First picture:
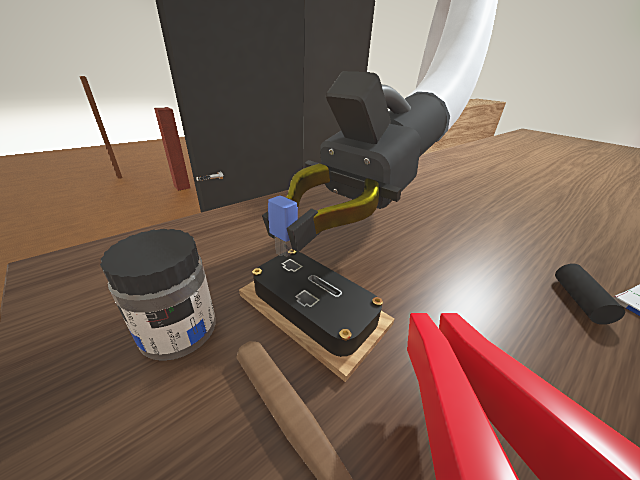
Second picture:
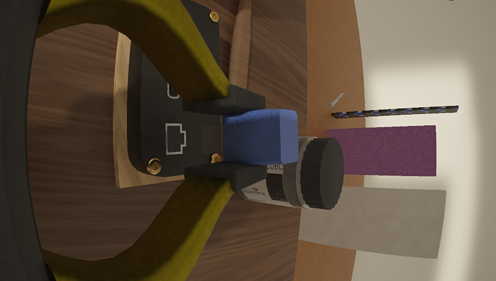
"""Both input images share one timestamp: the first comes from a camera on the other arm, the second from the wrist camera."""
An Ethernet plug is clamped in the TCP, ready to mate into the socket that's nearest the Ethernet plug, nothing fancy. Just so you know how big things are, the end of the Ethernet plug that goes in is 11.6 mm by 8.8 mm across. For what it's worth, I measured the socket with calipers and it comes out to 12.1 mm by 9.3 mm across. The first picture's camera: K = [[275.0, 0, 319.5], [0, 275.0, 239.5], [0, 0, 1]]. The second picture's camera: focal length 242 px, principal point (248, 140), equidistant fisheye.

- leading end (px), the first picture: (284, 252)
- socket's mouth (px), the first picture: (292, 265)
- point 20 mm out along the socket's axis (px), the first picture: (291, 243)
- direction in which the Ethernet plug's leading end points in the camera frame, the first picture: [-0.04, 0.84, 0.54]
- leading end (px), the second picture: (207, 139)
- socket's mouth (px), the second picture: (174, 138)
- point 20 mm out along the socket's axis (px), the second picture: (201, 137)
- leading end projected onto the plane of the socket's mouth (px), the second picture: (186, 139)
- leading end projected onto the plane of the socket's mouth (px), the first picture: (284, 268)

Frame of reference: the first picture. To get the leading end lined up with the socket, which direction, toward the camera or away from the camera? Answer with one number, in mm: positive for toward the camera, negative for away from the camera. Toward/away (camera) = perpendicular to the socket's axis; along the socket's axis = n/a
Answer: -4.3

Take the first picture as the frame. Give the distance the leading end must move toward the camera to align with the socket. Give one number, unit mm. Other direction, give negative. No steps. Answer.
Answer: -4.3

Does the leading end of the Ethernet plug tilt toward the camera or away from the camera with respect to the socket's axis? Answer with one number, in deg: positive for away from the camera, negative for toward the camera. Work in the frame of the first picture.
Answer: 0.0
